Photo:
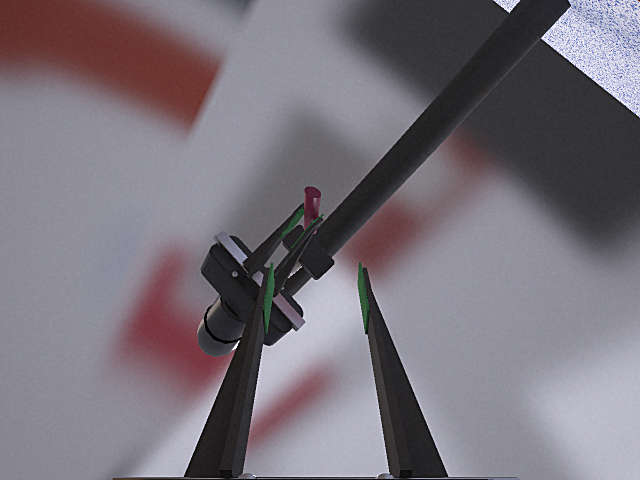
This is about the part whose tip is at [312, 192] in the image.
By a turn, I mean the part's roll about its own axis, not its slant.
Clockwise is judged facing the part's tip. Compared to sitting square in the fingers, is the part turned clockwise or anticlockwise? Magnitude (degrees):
anticlockwise, 22°
